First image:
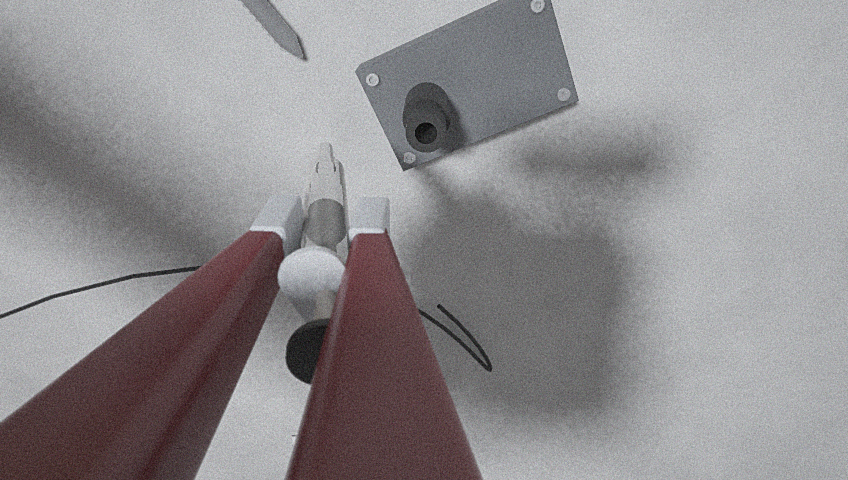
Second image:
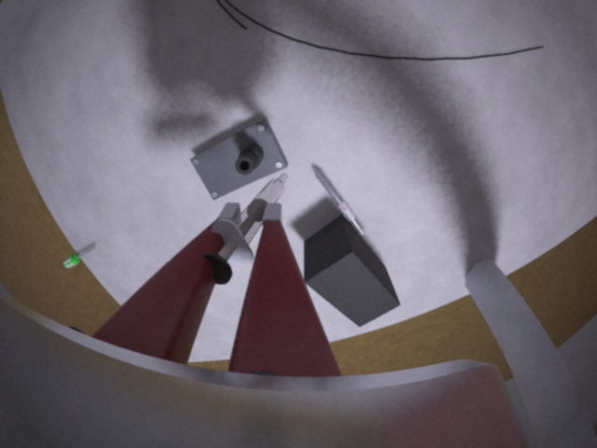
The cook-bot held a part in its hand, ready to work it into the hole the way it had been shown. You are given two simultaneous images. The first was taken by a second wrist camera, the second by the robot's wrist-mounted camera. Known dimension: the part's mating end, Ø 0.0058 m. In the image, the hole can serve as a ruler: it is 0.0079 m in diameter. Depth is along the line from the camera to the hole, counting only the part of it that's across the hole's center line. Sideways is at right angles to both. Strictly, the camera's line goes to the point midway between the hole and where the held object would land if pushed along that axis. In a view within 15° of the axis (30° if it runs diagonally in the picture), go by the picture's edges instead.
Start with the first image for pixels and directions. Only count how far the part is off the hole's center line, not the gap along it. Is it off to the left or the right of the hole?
left
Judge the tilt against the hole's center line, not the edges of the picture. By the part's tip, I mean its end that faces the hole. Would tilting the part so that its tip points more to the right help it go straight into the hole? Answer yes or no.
yes
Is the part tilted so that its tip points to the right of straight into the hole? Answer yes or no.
no
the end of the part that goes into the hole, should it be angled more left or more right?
right
